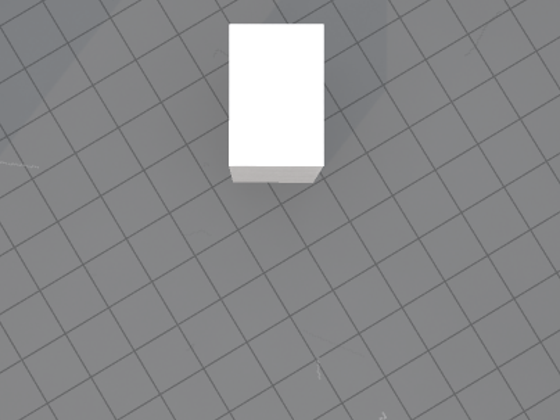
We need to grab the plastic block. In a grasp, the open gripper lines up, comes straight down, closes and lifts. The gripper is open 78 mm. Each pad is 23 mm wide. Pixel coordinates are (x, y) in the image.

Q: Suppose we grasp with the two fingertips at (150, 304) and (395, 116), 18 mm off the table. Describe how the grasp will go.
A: It slips out as the fingers close.
